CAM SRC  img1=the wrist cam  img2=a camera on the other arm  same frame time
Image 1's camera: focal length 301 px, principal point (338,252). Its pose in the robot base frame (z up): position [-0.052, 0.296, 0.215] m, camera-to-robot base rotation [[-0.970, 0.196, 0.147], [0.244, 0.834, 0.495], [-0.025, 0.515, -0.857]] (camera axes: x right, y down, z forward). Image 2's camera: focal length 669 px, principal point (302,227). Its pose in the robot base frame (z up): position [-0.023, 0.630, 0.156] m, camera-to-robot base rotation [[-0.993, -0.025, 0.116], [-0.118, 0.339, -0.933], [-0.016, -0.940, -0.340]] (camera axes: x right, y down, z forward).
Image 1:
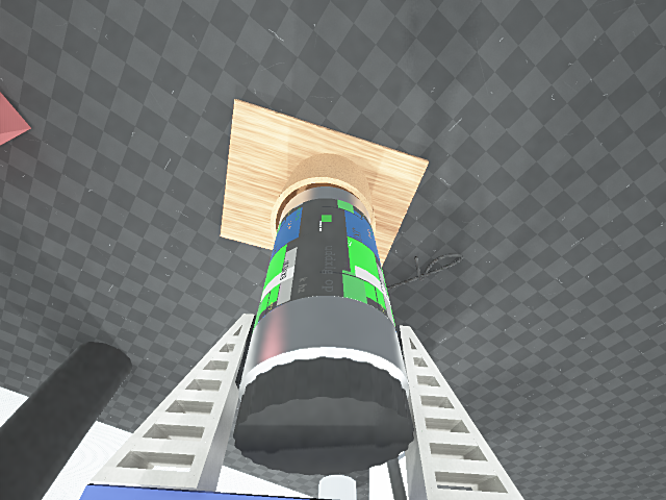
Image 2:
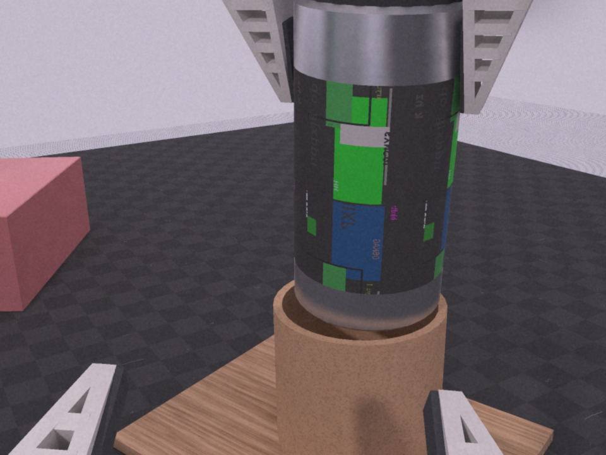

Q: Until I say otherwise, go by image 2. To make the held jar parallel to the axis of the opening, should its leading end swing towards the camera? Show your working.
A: If it were straight, the held jar would be seen about 65° from end-on
It's seen about 58° from end-on
Its tail end leans 65 - 58 = 7° towards the camera, so its leading end points away from the camera
Final answer: yes
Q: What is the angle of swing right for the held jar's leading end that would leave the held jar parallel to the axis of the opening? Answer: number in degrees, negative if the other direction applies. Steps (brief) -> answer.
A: Leading end at (366,292)
50 mm back along its center line: (372,179)
If it were straight, that would be at (368,175)
The difference has a component of 3.9 px right
At about 2.62 px/mm, that's 3.9 / 2.62 = 1.5 mm
Its tail end leans asin(1.5 / 50) = 2° that way, so its leading end points left
Final answer: 2
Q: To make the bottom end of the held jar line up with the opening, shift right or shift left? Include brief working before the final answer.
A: Leading end at (366,292), opening at (359,301)
Gap along the axis ≈ 3.3 mm
Pushed straight in, it lands at (366,299)
Its miss has a component of 6.7 px right
Scale that way ≈ 2.43 px/mm
Offset = 6.7 / 2.43 = 2.8 mm
Final answer: left
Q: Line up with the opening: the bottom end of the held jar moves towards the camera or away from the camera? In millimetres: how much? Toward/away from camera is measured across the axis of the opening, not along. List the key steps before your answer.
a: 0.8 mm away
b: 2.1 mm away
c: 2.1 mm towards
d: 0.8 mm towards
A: Image 2: leading end at (366,292), opening at (359,301)
Image 1: leading end at (325,227), opening at (322,228)
Let g be the gap along the axis, d the offset away from image 2's camera, and s the offset to the right in image 2
s ≈ 2.8 mm
In image 2 it looks 3.9 mm out along the axis: 0.9 g + 0.44 d = 3.9
In image 1 it looks -1.3 mm out along the axis: 0.45 g - 0.81 d - 0.38 s = -1.3
Solving: g = 3.3 mm, d = 2.1 mm
Final answer: c
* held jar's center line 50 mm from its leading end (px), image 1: (325,277)
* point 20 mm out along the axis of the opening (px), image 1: (320,243)
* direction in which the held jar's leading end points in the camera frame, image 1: [-0.03, -0.60, 0.80]
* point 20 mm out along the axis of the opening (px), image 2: (360,256)
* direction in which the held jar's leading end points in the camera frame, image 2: [0.00, 0.90, 0.44]
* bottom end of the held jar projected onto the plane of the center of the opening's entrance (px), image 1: (325,225)
